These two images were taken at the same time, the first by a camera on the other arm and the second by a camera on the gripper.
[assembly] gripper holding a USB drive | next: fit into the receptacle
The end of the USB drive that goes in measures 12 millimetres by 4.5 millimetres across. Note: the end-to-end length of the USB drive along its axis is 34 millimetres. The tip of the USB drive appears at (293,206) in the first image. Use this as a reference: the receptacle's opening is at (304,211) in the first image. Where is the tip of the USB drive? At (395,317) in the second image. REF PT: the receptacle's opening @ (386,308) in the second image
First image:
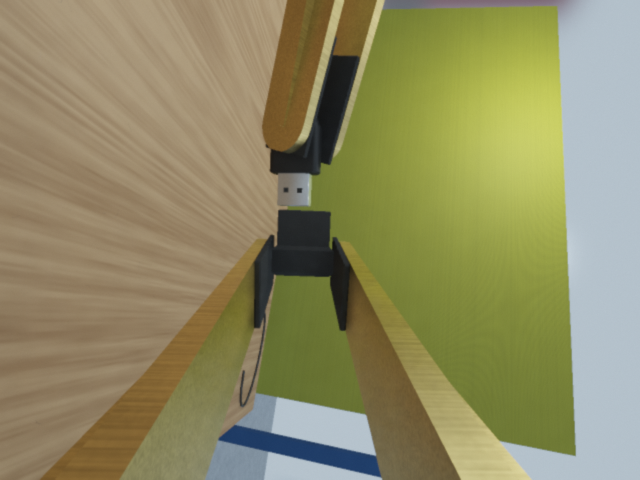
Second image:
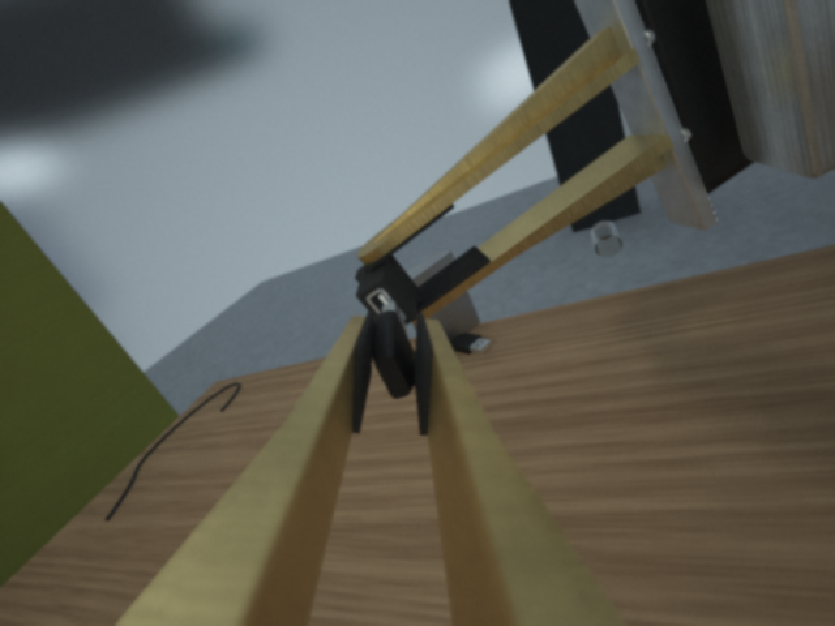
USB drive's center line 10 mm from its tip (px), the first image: (294,179)
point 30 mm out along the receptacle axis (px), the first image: (307,131)
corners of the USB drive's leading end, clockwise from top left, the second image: (382,305), (394,300), (408,329), (396,333)
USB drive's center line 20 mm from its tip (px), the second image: (394,349)
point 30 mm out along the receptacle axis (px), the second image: (379,359)
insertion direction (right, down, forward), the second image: [0.02, -0.48, 0.88]
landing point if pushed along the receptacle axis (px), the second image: (395,315)
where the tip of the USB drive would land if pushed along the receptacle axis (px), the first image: (293,210)
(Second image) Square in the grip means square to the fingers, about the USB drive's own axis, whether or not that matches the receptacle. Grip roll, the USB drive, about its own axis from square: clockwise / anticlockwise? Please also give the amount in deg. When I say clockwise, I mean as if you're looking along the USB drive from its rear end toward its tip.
anticlockwise, 25 degrees
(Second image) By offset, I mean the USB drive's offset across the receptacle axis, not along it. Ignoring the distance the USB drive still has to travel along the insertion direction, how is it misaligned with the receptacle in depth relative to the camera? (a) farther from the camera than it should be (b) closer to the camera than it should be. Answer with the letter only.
a
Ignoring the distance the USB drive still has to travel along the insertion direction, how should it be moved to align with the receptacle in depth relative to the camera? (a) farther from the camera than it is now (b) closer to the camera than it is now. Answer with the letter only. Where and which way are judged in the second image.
b
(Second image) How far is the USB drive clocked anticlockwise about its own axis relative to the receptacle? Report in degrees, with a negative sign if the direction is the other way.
-14
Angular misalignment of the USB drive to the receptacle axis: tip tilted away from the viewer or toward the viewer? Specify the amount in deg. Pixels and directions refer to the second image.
away, 1 degree
